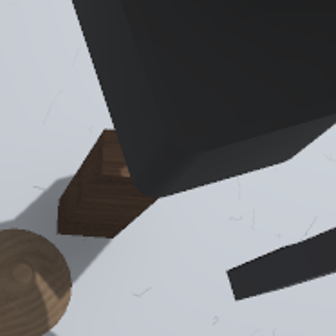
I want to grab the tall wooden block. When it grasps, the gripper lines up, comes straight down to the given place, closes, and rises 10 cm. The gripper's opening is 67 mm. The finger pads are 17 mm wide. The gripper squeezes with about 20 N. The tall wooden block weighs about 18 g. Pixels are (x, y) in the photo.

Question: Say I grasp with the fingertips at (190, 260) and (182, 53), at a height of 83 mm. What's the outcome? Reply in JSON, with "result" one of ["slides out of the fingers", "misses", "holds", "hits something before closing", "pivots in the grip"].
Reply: {"result": "misses"}
